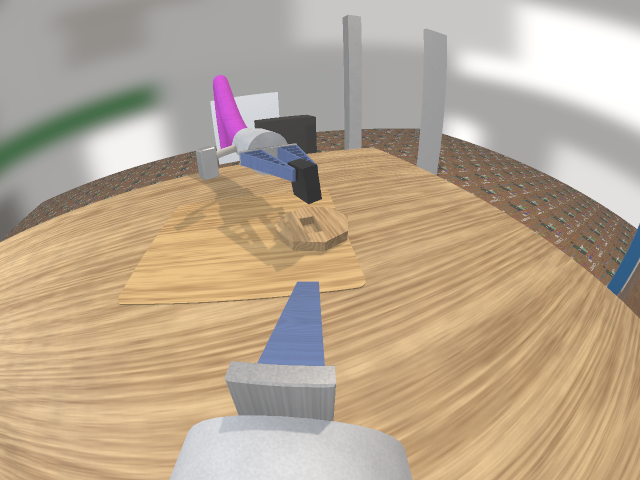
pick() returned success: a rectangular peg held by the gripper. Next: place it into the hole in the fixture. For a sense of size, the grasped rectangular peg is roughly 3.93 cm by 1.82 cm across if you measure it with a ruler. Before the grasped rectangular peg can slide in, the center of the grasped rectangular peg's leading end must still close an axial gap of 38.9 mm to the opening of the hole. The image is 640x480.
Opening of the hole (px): (310, 224)
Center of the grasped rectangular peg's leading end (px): (307, 196)
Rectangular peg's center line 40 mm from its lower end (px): (301, 165)
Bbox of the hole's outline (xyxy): [299, 215, 322, 233]
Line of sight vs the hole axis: 60°
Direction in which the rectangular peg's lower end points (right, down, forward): [0.13, 0.81, 0.57]
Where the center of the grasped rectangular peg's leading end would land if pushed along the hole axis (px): (308, 224)
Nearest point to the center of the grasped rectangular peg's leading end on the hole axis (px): (309, 196)
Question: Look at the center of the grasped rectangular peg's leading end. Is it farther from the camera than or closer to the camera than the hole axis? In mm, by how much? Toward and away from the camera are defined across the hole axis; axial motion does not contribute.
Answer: Can't tell exactly from this view: probably between 7 mm closer and 4 mm farther. A closer look or another angle would help.
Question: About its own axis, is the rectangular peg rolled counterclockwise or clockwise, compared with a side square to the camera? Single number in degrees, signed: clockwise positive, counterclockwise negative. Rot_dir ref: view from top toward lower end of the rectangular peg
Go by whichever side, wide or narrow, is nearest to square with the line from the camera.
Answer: -25
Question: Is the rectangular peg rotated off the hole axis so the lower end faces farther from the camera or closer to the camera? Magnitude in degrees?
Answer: Farther, 1°
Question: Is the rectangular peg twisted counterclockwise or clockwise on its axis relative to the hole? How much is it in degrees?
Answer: Counterclockwise, 14°
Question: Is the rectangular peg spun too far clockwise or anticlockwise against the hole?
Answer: anticlockwise
